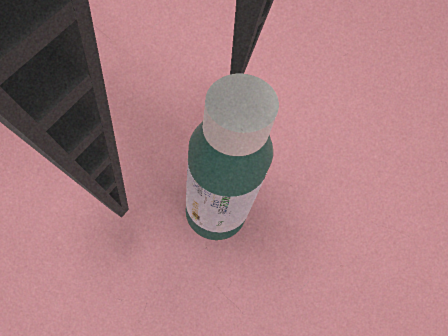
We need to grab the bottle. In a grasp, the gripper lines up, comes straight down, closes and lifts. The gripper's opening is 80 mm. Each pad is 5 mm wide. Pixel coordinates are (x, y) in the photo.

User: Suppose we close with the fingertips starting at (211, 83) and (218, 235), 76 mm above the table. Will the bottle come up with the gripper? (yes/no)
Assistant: yes
